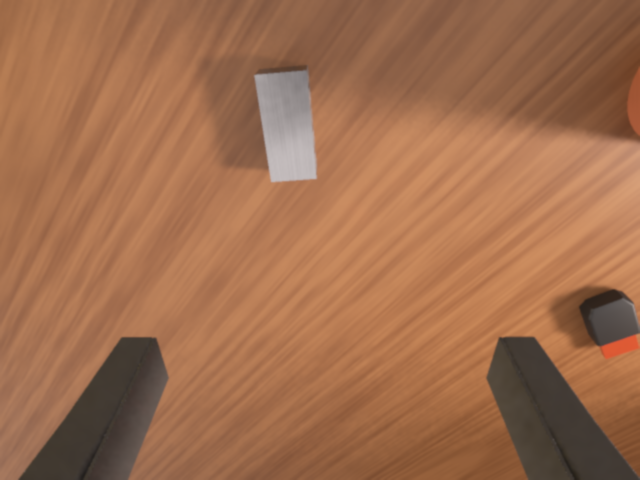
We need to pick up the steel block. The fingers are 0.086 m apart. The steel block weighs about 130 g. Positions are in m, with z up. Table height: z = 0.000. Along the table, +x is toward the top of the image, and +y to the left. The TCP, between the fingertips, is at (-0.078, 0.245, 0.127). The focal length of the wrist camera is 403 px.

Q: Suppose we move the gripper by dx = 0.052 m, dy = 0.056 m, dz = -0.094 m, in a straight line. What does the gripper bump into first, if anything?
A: Nothing
